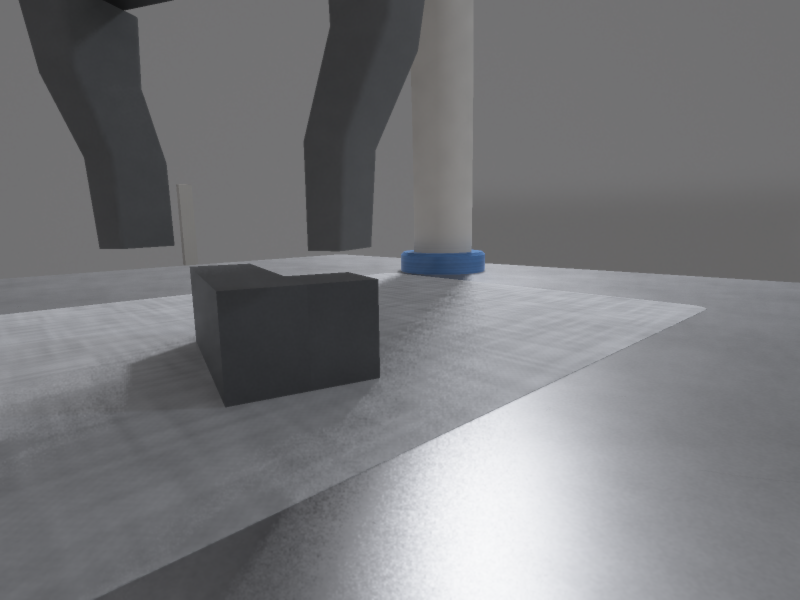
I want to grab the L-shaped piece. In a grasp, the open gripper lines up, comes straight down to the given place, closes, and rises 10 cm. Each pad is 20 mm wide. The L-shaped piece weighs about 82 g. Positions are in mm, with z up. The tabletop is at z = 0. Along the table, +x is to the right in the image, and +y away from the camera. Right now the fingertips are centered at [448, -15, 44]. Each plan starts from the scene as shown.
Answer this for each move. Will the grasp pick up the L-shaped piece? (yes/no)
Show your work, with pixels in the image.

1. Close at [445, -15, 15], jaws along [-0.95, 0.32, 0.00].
Open fingertips: [152, 339] and [320, 354]
Their height above the table: 15 mm
Way in: clear.
The fingers overlap it by 18 mm from their tips.
They meet a corner or a slope.
That's too steep for friction to hold.
Answer: no

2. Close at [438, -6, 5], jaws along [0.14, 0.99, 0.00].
Open fingertips: [163, 405] and [263, 344]
Their height above the table: 5 mm
Way in: a finger hits the L-shaped piece at [272, 273].
Answer: no

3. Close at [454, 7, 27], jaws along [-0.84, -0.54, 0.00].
Open fingertips: [182, 302] and [356, 285]
Their height above the table: 27 mm
Way in: clear.
The fingers overlap it by 6 mm from their tips.
Width at the pads: 48 mm
Once gripped, the pads press on it head-on.
Weight: about 82 g
Center of mass: [258, 320], 14 mm horizontally from the middle of where it's gripped
The pads can hold that.
Answer: yes

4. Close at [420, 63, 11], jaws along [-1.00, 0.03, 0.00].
Open fingertips: [175, 311] and [302, 310]
Their height above the table: 11 mm
Way in: clear.
The fingers overlap it by 22 mm from their tips.
They meet a corner or a slope.
That's too steep for friction to hold.
Answer: no

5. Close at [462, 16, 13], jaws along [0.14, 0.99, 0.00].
Open fingertips: [274, 350] and [330, 312]
Their height above the table: 13 mm
Way in: a finger hits the L-shaped piece at [299, 285].
Answer: no

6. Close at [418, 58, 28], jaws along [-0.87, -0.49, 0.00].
Open fingertips: [152, 280] and [292, 271]
Their height above the table: 28 mm
Way in: clear.
The fingers overlap it by 5 mm from their tips.
Width at the pads: 24 mm
Once gripped, the pads press on it head-on.
Weight: about 82 g
Center of mass: [258, 320], 47 mm horizontally from the middle of where it's gripped
The pads can hold that.
Answer: yes

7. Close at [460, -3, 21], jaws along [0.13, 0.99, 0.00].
Open fingertips: [247, 340] and [318, 301]
Their height above the table: 21 mm
Way in: clear.
The fingers overlap it by 12 mm from their tips.
Width at the pads: 43 mm
Once gripped, the pads press on it about 20° from head-on.
Weight: about 82 g
Center of mass: [258, 320], 24 mm horizontally from the middle of where it's gripped
The pads can hold that.
Answer: yes

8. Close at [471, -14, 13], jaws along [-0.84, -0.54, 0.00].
Open fingertips: [211, 367] and [400, 335]
Their height above the table: 13 mm
Way in: clear.
The fingers overlap it by 20 mm from their tips.
Width at the pads: 48 mm
Once gripped, the pads press on it head-on.
Weight: about 82 g
Center of mass: [258, 320], 35 mm horizontally from the middle of where it's gripped
The pads can hold that.
Answer: yes
